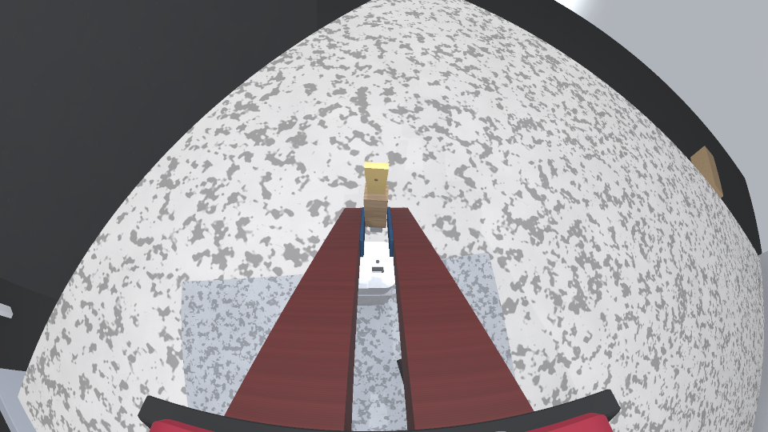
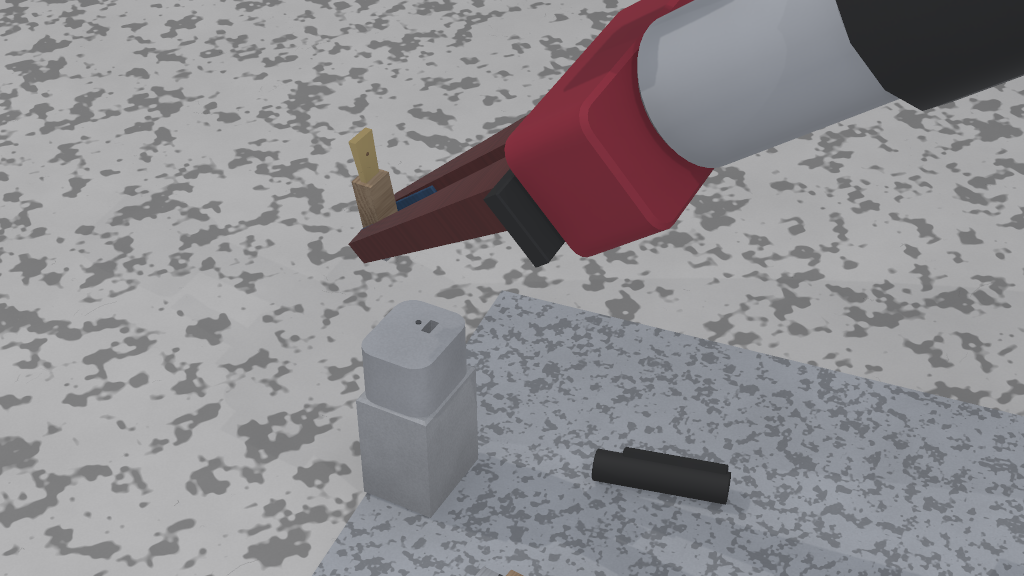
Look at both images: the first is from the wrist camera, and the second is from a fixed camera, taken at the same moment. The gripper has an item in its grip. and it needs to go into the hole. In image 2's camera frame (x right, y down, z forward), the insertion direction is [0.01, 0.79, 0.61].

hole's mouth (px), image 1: (377, 269)
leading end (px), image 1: (376, 229)
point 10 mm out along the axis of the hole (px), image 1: (380, 264)
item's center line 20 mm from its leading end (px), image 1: (376, 207)
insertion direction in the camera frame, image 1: [-0.13, 0.42, 0.90]
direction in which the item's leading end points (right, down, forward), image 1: [-0.02, 0.50, 0.87]
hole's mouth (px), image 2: (430, 326)
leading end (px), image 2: (389, 255)
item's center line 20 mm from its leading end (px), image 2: (377, 207)
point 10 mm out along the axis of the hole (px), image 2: (428, 303)
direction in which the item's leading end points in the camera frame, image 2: [0.14, 0.76, 0.64]
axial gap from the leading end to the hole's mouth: 27.6 mm
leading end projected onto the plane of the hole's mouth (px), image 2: (393, 321)
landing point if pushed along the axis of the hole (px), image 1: (371, 248)
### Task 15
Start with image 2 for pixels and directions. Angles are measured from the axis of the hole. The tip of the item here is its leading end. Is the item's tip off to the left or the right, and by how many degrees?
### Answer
The right, 7.6°
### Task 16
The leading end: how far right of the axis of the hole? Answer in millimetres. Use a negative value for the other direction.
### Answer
-12.1
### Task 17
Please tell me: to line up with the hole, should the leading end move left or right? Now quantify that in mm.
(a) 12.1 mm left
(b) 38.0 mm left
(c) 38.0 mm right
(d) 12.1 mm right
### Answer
d
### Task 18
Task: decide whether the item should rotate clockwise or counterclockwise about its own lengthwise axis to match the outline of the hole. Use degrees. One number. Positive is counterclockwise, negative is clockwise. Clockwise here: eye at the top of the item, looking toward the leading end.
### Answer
6.4
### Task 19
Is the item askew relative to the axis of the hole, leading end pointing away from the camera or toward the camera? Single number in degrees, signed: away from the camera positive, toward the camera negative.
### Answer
1.9
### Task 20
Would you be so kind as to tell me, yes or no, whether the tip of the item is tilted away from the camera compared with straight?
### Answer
Yes
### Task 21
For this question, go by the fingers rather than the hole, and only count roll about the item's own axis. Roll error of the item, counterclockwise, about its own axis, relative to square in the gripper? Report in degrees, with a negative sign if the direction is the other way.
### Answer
-4.9
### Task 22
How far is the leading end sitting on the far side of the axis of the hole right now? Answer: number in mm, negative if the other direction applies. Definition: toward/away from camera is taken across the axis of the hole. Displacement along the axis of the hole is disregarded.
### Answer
3.9
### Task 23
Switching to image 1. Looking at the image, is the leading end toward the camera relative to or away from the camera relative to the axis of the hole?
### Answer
away
